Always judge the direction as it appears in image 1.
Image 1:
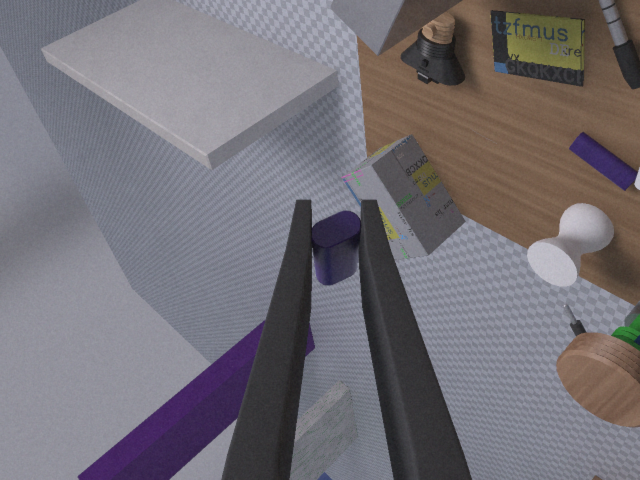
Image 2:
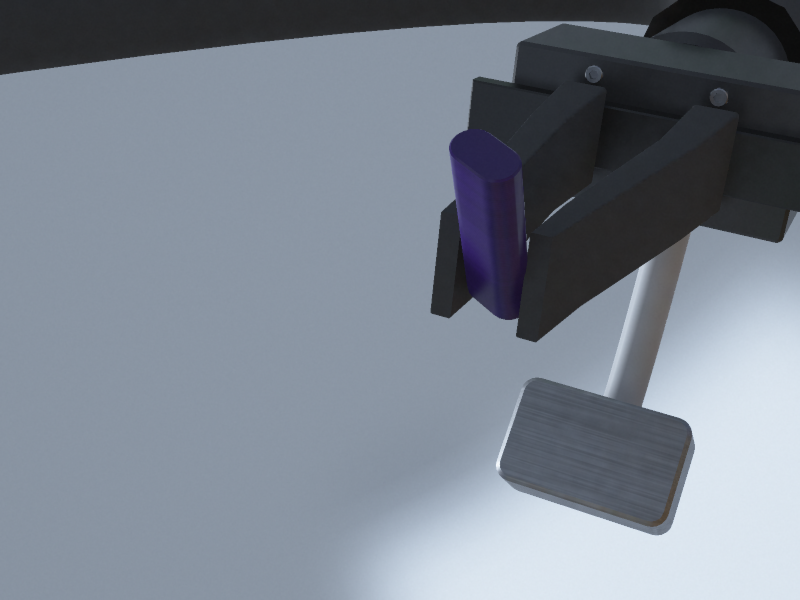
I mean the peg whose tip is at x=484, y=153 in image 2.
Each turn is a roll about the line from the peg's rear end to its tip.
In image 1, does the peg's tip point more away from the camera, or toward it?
Away
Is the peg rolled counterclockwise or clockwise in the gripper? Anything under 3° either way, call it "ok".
Counterclockwise
